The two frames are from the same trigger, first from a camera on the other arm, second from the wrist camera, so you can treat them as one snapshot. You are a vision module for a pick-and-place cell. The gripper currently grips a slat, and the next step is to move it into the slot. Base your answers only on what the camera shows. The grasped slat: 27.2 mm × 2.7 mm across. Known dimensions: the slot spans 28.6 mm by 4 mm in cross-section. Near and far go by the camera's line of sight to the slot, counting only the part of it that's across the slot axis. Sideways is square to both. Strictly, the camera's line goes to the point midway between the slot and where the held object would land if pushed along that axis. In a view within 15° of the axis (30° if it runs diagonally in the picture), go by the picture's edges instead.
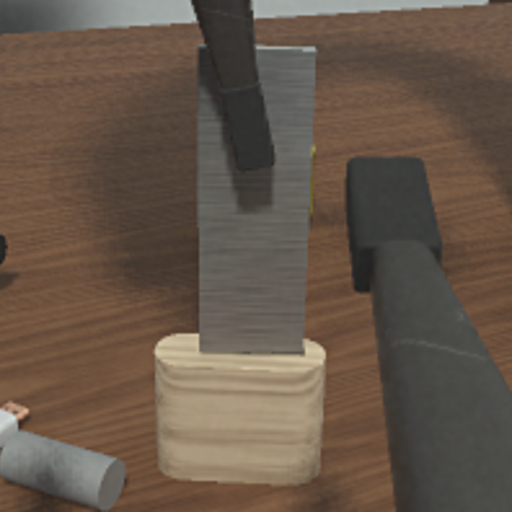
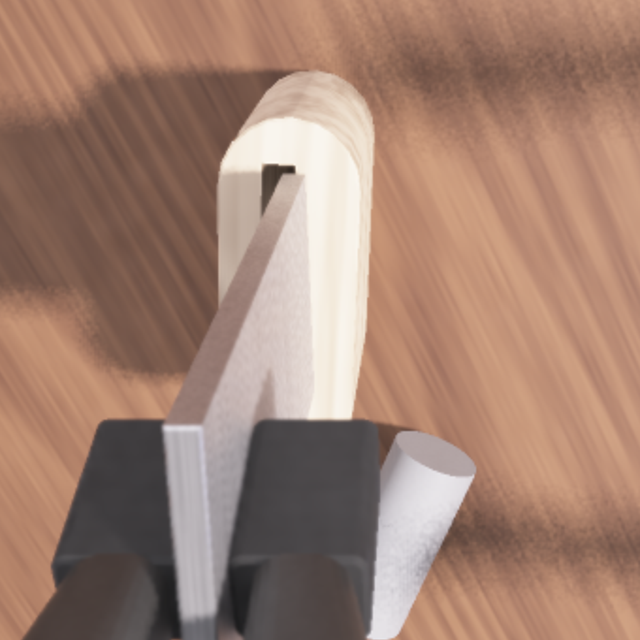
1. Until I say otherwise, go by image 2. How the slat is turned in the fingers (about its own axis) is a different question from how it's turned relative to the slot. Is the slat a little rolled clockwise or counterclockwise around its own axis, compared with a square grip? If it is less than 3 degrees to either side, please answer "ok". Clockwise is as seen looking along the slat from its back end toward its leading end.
ok
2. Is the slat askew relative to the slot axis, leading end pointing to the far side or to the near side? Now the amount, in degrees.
0 degrees
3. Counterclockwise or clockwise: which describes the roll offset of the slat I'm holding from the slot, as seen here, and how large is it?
Counterclockwise, 4°.
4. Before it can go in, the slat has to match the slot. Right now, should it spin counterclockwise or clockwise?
clockwise
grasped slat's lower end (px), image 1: [251, 350]
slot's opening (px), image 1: [252, 348]
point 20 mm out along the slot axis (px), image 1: [253, 281]
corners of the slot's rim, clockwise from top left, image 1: [199, 342], [305, 347], [305, 355], [197, 350]
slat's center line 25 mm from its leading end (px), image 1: [253, 264]
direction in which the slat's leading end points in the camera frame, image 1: [-0.03, 0.93, 0.37]
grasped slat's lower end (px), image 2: [299, 285]
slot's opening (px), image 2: [276, 280]
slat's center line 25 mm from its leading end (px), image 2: [277, 352]
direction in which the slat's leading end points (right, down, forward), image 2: [0.00, -0.42, 0.91]
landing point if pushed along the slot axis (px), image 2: [300, 281]
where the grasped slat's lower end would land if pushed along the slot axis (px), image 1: [251, 354]
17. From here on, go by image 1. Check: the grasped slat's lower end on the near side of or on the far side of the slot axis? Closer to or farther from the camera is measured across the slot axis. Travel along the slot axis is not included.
near side
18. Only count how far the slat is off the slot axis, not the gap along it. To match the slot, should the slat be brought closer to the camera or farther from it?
Farther
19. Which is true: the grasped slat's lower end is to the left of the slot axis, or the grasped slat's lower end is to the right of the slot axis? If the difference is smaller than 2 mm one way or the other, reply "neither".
neither
